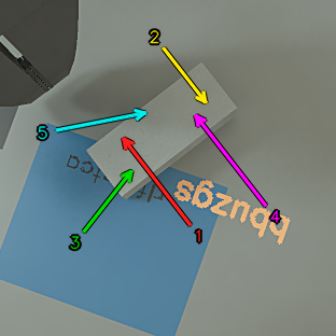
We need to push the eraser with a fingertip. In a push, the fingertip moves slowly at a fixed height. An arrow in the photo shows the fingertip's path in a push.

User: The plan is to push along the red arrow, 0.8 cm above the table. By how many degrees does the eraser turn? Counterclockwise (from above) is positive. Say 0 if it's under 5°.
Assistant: -27
